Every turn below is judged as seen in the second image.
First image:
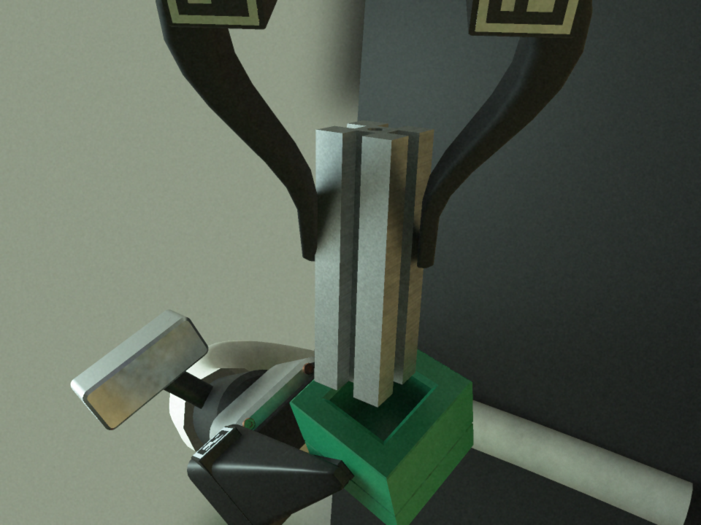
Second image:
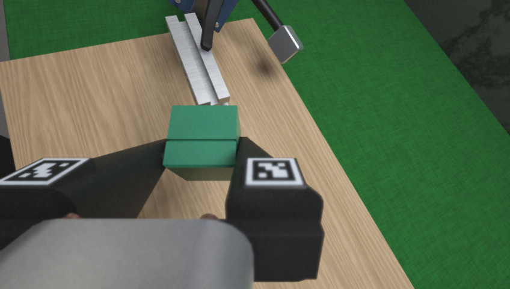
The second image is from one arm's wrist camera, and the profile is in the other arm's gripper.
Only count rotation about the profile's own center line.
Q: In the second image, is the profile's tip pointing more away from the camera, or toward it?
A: Toward
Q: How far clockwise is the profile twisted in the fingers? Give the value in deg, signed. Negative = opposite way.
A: -28.3
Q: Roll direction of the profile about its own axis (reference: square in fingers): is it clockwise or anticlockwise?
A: Anticlockwise
